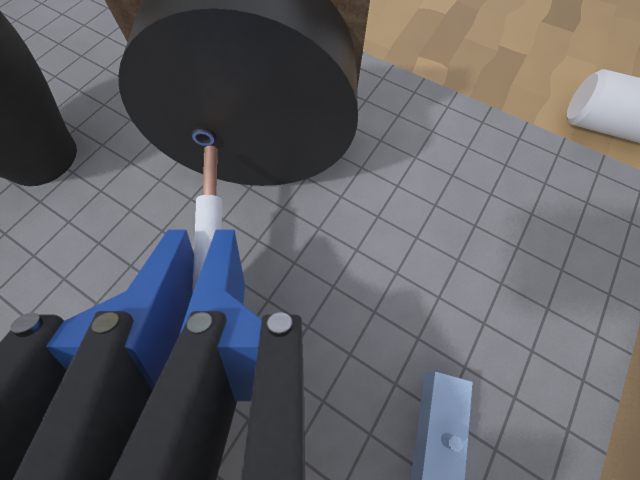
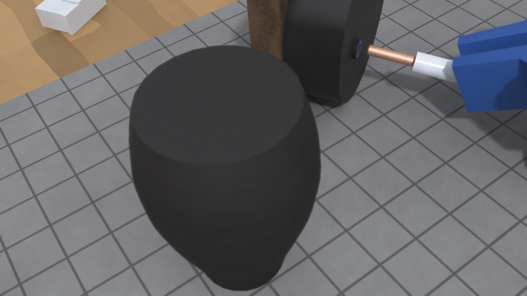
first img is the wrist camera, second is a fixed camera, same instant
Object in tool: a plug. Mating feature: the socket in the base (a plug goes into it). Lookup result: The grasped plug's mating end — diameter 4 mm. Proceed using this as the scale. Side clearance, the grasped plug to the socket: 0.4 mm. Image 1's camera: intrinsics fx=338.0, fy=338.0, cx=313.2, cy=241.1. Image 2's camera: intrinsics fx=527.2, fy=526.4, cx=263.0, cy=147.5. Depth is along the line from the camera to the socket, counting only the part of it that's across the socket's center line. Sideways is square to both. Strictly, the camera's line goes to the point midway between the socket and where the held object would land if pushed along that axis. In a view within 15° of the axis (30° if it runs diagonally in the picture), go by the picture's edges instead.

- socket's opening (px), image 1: (203, 138)
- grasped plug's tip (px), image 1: (211, 147)
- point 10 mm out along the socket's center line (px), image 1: (198, 164)
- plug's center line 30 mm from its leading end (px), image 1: (208, 238)
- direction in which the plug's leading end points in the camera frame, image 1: [-0.06, -0.96, 0.28]
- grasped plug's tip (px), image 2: (367, 49)
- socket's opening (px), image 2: (358, 49)
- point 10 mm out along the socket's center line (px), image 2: (385, 54)
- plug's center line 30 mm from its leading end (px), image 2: (446, 69)
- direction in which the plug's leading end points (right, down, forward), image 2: [-0.95, -0.28, 0.16]
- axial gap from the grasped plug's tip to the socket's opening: 2.6 mm
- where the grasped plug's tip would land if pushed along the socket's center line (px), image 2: (360, 48)
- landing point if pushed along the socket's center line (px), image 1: (212, 141)

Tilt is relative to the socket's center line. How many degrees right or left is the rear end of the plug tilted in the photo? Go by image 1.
7° right.

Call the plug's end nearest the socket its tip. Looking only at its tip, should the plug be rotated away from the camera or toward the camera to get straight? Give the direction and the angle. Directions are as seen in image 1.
Away from the camera, 5°

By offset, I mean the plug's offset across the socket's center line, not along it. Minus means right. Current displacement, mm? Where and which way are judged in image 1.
-2.8 mm

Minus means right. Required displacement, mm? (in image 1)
2.8 mm

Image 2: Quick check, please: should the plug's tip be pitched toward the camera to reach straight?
No

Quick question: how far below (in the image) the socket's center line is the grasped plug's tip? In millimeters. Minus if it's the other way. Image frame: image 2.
-0.7
